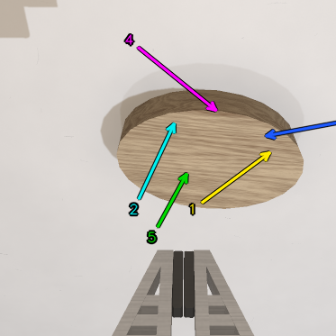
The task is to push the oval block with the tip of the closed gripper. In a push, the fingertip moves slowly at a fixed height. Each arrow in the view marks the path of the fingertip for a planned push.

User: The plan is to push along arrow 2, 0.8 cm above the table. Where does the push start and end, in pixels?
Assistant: From (139, 198) to (173, 124)

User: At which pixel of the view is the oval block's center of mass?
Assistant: (210, 151)

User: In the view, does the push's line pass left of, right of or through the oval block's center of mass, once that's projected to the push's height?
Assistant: Left of it

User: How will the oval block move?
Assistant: It slides, and turns clockwise by about 30° (seen from above).
